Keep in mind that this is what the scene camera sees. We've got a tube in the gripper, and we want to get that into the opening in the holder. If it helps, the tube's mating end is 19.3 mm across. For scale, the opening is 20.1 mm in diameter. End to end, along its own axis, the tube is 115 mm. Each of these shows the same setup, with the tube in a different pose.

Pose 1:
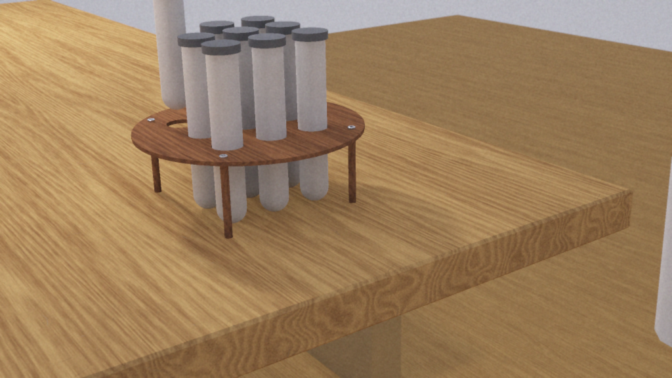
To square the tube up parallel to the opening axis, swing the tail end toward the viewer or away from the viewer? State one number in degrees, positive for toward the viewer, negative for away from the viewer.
0
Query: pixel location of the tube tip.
(177, 109)

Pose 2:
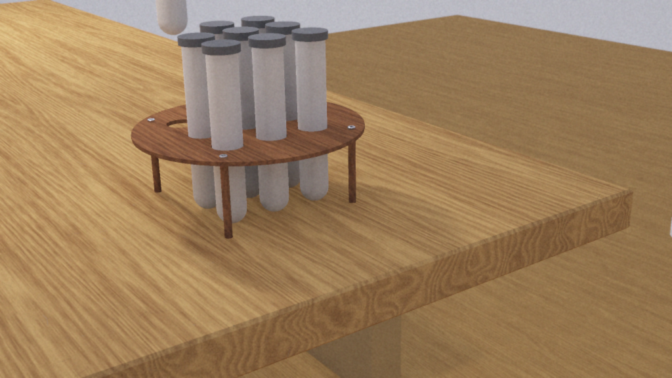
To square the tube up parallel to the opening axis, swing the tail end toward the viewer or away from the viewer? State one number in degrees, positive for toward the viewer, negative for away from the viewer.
0
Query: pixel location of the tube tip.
(173, 34)

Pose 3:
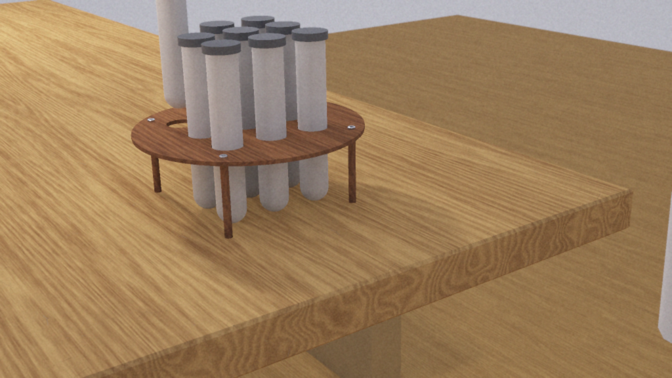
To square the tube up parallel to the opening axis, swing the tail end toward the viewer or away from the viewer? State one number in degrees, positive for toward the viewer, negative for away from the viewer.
0
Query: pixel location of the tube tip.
(179, 107)
